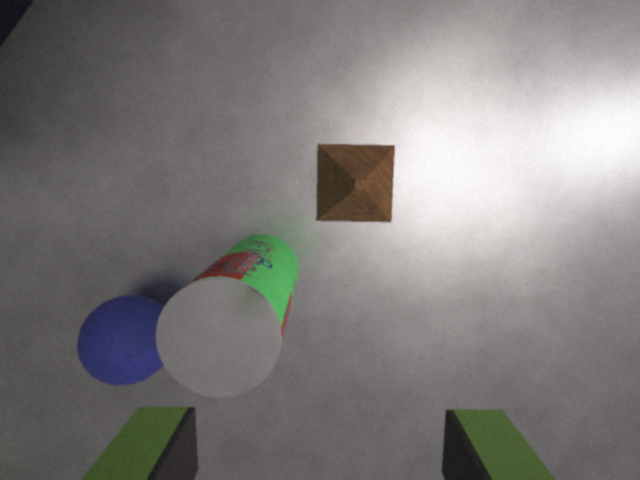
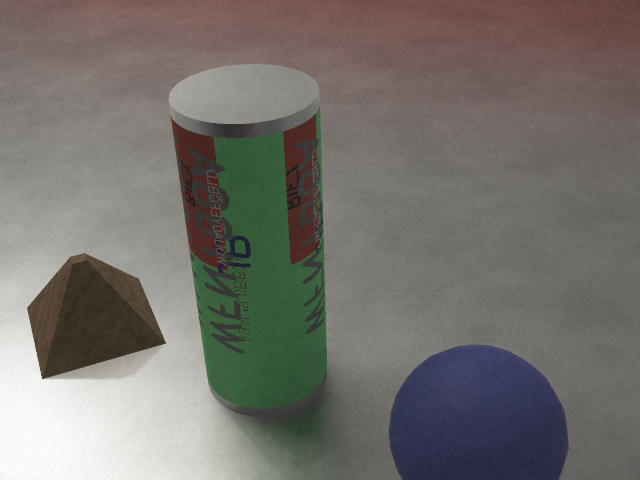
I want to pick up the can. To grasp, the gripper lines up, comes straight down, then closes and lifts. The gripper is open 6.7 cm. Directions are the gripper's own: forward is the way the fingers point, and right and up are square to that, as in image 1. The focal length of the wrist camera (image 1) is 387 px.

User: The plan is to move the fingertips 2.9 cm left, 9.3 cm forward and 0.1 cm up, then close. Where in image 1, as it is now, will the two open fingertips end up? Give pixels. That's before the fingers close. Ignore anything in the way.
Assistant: (197, 313) and (329, 314)

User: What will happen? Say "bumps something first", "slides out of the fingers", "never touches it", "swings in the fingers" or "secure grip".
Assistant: bumps something first

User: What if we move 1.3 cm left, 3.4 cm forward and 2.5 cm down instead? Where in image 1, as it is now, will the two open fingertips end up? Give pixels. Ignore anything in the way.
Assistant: (192, 437) and (374, 439)

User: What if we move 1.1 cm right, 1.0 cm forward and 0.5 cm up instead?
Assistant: (243, 401) and (470, 403)
